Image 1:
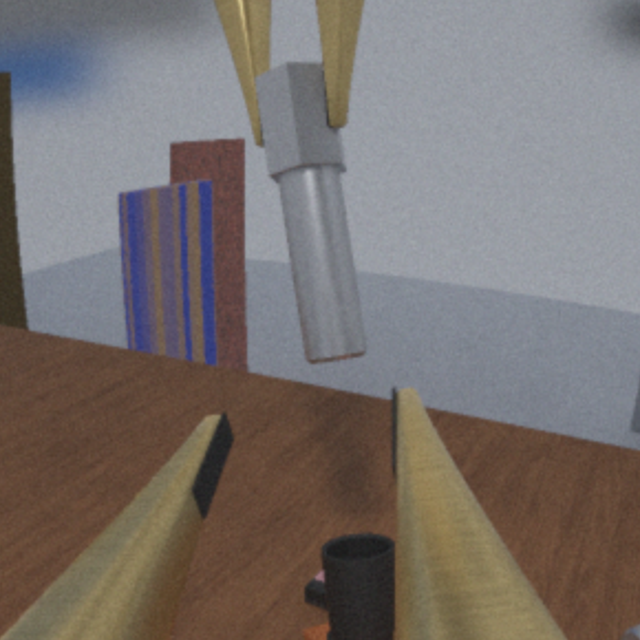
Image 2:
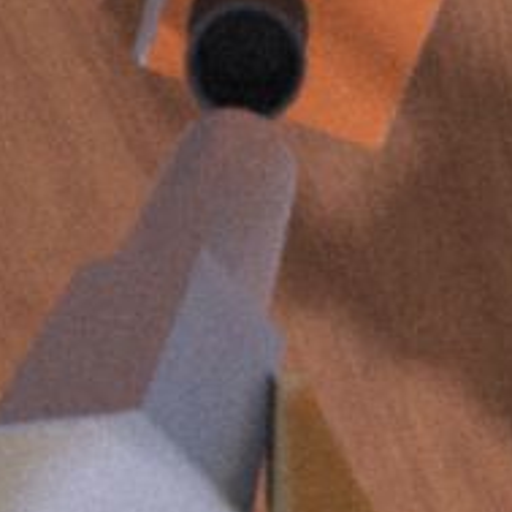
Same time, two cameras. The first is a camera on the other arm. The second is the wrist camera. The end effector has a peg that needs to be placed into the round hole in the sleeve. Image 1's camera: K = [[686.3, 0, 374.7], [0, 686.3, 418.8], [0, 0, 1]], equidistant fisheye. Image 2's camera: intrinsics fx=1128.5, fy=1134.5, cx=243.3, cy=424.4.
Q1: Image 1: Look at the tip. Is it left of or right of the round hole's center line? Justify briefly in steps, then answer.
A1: Tip at [337, 359], round hole at [357, 546]
Gap along the axis ≈ 85.2 mm
Pushed straight in, it lands at [354, 547]
Its miss has a component of 3.3 px left
Scale that way ≈ 2.21 px/mm
Offset = 3.3 / 2.21 = 1.5 mm
So: left
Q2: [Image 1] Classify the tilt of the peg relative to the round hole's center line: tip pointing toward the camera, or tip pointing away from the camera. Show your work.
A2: If it were straight, the peg would be seen about 84° from end-on
It's seen about 88° from end-on
Its rear end leans 88 - 84 = 4° away from the camera, so its tip points toward the camera
So: toward
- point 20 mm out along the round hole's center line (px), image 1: [353, 505]
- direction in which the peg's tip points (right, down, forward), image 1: [0.15, 0.98, 0.14]
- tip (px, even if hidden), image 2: [233, 169]
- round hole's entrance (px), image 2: [245, 65]
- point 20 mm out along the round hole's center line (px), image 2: [243, 83]
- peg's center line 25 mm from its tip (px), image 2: [217, 213]
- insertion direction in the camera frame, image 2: [0.02, -0.51, 0.86]
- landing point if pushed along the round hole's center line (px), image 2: [243, 70]
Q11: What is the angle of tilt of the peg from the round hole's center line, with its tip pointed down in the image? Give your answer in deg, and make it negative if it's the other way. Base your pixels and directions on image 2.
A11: -1
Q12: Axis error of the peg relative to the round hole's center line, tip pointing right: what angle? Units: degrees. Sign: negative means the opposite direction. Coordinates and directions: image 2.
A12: 5
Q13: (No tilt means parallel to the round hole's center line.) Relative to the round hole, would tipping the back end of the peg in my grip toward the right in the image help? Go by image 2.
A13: Yes
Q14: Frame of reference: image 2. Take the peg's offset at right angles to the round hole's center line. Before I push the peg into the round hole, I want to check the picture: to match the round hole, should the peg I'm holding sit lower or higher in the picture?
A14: higher
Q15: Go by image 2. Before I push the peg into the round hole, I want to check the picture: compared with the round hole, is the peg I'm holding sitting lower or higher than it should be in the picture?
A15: lower
